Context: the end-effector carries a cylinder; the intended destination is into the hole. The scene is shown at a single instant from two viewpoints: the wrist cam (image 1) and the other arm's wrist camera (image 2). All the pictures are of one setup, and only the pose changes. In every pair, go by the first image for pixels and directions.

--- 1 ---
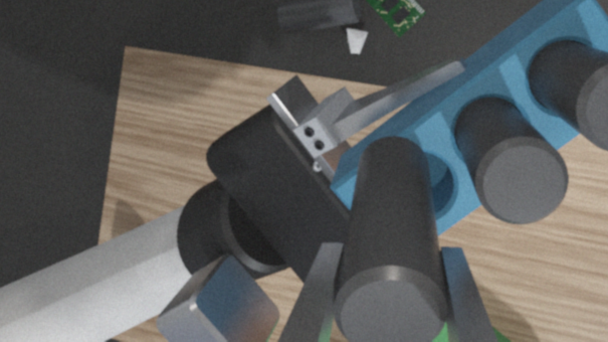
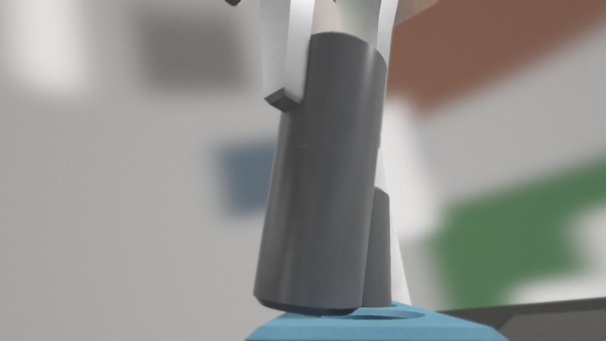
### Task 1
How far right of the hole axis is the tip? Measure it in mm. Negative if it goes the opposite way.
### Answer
-9.6
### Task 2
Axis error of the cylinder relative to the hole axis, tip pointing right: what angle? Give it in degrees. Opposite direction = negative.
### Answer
0
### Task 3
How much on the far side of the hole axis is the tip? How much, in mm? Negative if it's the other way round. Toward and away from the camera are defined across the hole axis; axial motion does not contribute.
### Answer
-10.2
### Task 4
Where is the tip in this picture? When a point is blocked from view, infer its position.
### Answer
[393, 165]
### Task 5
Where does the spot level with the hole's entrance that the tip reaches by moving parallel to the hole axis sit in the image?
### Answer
[393, 163]

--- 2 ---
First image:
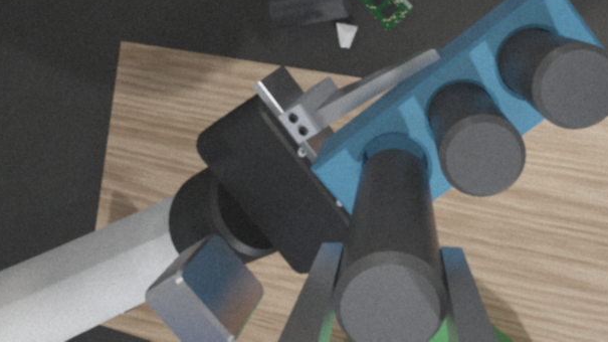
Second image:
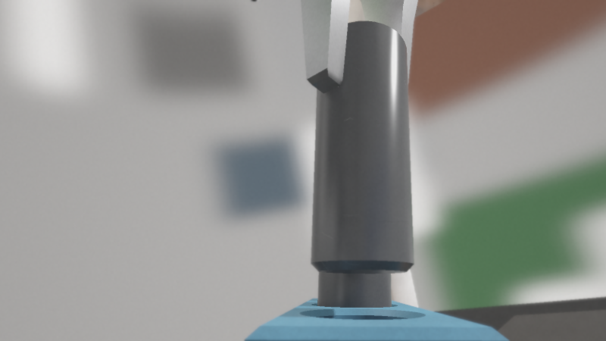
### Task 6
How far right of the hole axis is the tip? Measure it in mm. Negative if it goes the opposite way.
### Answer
0.0
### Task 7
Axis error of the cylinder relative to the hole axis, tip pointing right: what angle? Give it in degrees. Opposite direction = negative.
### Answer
0
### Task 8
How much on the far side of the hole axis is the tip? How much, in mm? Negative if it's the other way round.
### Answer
0.0
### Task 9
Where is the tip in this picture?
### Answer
[394, 179]
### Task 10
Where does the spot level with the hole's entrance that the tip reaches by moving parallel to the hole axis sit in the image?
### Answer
[394, 168]

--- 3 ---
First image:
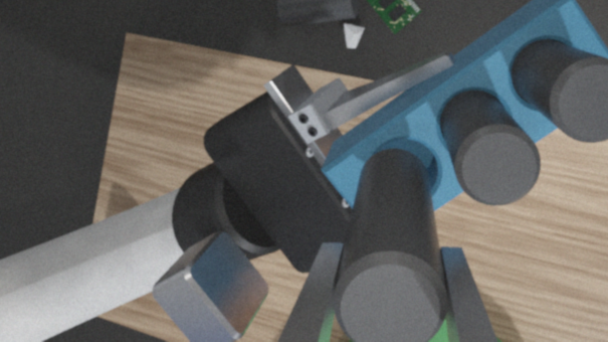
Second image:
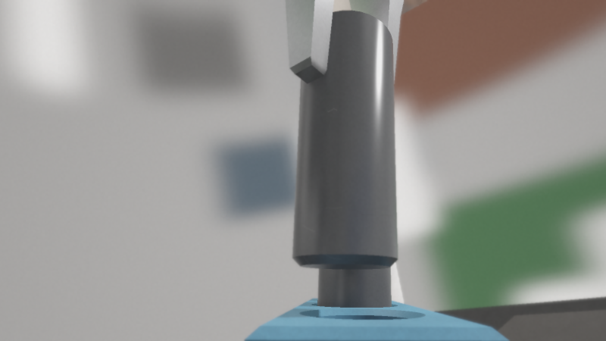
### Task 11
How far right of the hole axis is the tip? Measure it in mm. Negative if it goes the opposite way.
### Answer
-4.3
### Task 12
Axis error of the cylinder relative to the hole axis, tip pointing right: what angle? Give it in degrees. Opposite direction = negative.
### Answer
0
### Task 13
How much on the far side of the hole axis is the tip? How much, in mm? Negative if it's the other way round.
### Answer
-2.5
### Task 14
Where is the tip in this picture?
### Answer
[394, 179]
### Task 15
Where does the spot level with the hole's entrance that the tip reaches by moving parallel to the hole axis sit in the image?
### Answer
[394, 167]

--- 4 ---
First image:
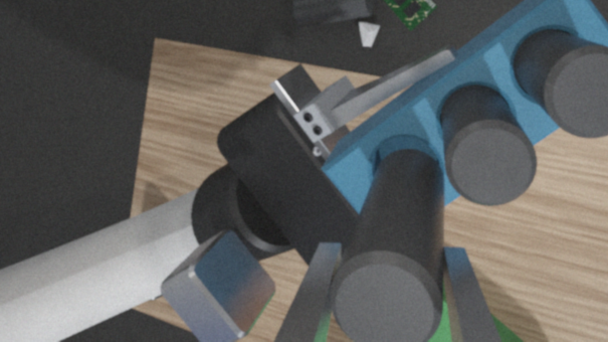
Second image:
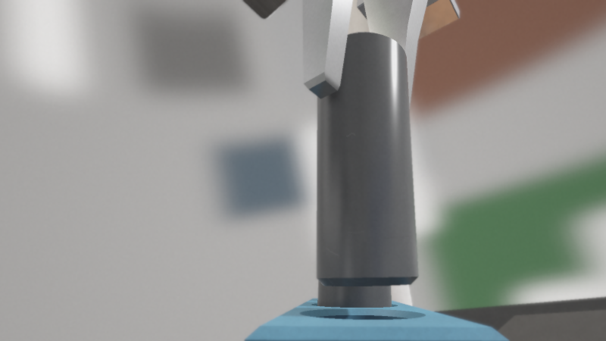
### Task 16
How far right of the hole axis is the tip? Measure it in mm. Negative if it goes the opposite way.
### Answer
+2.2
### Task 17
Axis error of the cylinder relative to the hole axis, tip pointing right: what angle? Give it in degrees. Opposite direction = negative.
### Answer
+2
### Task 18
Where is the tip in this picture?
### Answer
[410, 179]
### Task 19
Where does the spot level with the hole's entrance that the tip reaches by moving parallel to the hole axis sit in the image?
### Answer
[410, 171]
